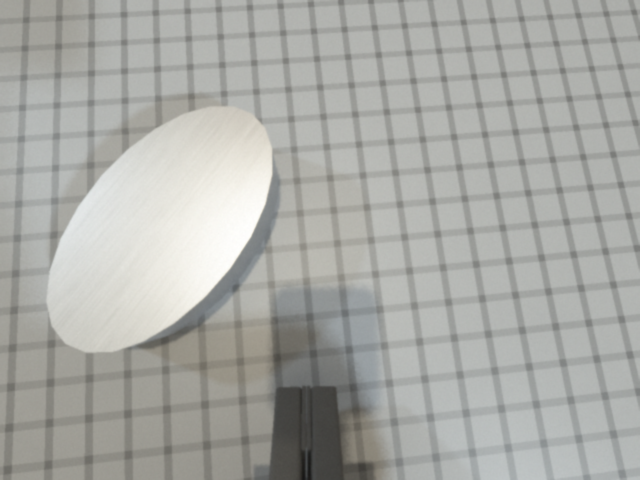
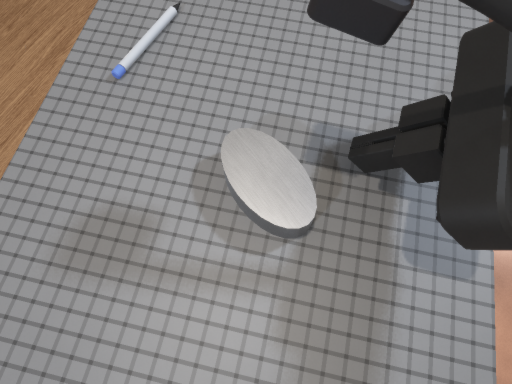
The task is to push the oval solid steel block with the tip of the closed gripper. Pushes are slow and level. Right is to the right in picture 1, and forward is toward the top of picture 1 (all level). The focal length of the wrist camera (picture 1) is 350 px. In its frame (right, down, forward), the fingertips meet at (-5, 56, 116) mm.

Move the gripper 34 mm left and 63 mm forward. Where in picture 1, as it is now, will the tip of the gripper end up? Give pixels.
(213, 220)

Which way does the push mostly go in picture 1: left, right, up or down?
up

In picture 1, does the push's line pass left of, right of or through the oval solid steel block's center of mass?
Right of it

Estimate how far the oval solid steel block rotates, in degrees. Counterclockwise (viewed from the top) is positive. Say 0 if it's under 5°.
26
